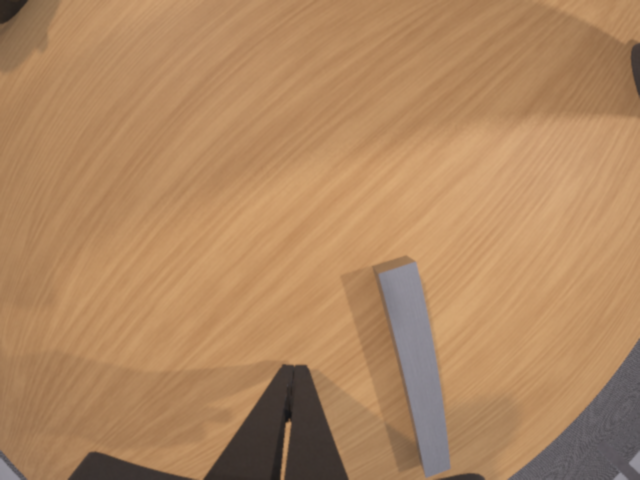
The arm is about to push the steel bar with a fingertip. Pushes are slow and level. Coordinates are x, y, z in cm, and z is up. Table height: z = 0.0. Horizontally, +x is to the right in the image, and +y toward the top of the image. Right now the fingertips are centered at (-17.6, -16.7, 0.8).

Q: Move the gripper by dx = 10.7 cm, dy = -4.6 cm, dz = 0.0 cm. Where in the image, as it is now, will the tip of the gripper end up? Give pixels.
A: (476, 418)

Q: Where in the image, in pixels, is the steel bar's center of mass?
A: (422, 390)

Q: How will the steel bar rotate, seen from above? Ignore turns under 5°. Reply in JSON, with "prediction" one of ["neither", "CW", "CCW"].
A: {"prediction": "CCW"}

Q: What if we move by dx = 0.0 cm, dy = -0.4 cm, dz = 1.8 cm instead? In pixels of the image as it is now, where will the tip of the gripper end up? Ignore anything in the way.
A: (292, 398)

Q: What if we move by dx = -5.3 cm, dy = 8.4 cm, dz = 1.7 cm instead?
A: (157, 195)
